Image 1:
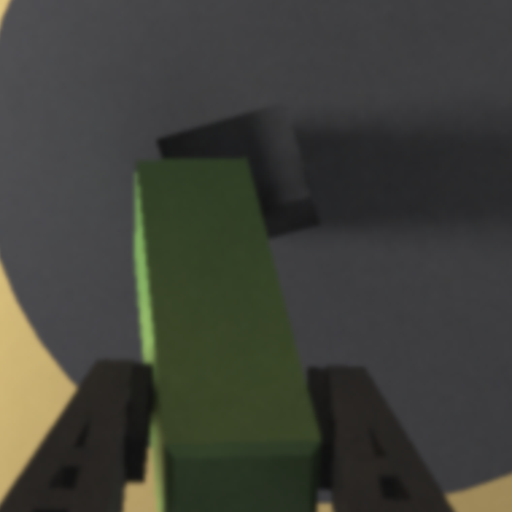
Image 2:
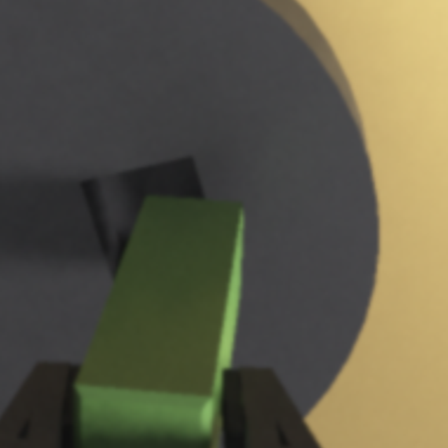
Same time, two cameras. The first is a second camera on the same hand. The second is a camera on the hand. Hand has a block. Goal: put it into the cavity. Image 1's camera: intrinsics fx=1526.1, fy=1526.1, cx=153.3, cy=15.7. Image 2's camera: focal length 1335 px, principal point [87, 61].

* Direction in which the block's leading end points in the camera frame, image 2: [0.16, -0.22, 0.96]

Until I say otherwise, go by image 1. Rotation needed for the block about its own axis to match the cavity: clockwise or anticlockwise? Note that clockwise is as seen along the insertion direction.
Anticlockwise

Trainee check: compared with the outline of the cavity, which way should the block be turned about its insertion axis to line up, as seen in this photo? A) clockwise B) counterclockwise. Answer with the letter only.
B

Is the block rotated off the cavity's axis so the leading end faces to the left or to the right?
Left

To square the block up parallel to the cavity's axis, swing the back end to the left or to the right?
Left
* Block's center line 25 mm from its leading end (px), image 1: [205, 300]
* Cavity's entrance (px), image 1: [238, 182]
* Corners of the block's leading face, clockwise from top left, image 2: [153, 199], [237, 205], [234, 284], [151, 278]
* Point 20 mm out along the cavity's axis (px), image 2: [142, 282]
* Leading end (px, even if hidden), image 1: [189, 206]
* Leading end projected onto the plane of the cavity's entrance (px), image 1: [188, 187]
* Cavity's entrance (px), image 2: [151, 220]
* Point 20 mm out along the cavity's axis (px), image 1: [247, 231]
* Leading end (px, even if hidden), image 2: [193, 242]
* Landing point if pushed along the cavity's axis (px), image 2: [195, 218]

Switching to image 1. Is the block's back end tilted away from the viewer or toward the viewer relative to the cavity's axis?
Away
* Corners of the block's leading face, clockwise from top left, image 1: [142, 163], [238, 161], [236, 247], [142, 249]
